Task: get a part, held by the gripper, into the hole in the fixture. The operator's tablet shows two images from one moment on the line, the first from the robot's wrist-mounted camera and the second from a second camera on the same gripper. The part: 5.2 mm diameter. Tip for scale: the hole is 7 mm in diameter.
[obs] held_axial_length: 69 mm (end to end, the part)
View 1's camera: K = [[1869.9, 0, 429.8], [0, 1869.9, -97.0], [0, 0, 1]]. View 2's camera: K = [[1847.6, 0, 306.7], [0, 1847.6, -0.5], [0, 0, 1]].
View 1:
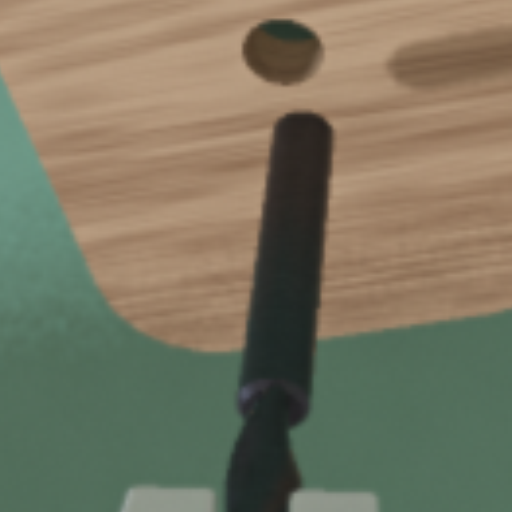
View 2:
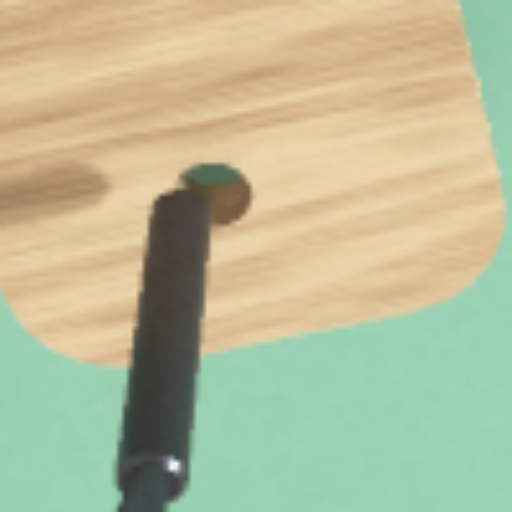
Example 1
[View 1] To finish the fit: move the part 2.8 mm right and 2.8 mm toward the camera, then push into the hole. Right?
Not yet. That move goes the wrong way. Shift the part 2.8 mm left and 2.8 mm toward the camera. Then push it straight in.

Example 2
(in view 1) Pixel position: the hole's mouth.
[283, 52]

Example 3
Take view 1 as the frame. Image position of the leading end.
[303, 131]

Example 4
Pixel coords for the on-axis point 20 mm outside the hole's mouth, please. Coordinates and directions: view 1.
[254, 210]

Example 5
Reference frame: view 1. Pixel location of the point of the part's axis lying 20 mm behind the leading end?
[285, 300]

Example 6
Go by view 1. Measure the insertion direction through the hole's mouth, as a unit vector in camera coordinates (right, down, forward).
[0.04, -0.53, 0.85]

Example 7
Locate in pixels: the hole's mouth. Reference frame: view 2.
[212, 195]

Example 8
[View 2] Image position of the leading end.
[181, 210]

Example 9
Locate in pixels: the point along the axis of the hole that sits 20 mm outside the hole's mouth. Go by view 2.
[206, 348]

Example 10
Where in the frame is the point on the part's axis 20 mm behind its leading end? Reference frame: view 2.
[163, 376]

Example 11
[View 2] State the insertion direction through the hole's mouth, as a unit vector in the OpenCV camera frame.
[-0.02, -0.50, 0.86]

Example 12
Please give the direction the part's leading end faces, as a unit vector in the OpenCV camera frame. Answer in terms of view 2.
[0.01, -0.52, 0.85]

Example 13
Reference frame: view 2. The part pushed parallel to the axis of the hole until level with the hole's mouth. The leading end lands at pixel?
[184, 165]

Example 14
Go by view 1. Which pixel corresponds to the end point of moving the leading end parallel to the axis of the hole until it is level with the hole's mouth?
[311, 83]
